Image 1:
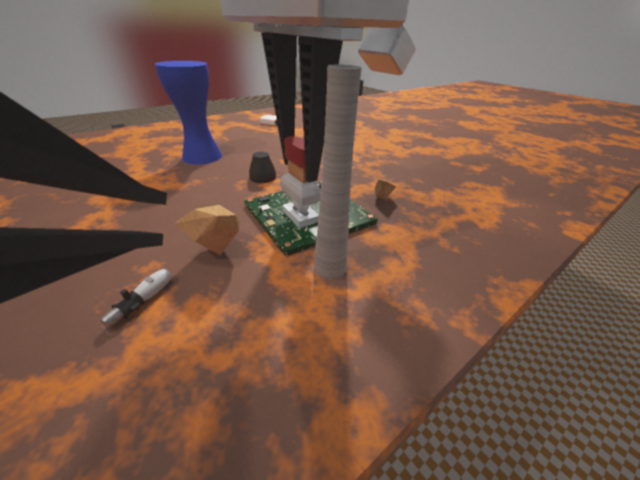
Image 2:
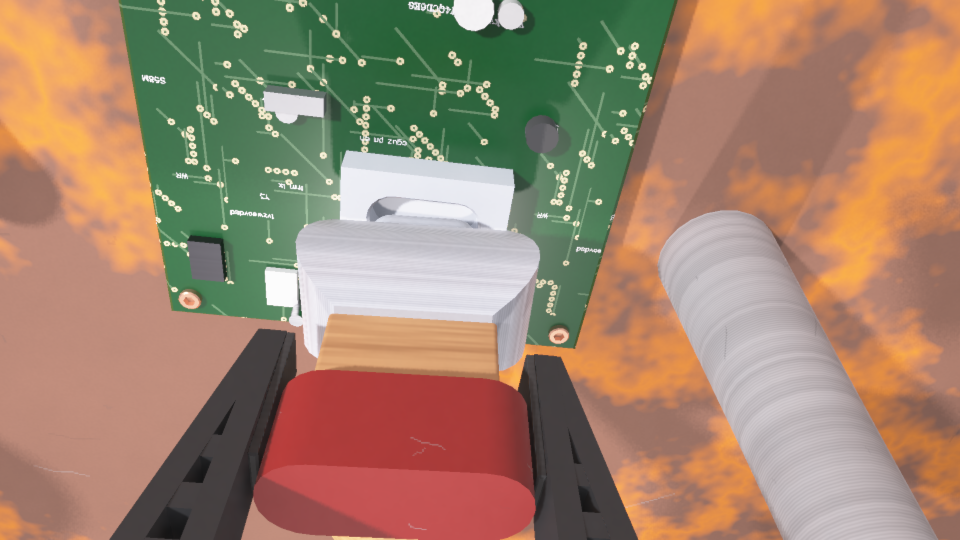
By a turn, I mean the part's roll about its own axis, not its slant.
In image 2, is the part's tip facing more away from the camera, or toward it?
Away
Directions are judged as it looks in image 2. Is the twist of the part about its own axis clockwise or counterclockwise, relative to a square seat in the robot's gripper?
Counterclockwise
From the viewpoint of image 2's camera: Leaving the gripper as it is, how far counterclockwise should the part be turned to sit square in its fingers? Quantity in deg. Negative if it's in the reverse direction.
-3
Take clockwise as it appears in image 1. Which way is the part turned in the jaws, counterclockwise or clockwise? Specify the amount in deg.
Counterclockwise, 3 deg
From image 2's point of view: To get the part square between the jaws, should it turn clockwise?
Yes
